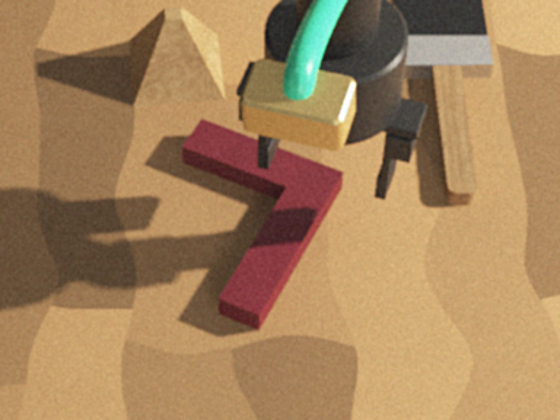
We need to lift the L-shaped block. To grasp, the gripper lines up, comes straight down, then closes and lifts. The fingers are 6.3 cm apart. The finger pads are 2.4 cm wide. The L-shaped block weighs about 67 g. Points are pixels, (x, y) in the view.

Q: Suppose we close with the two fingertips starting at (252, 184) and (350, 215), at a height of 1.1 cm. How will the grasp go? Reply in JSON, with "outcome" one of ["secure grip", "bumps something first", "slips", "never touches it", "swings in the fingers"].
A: {"outcome": "bumps something first"}
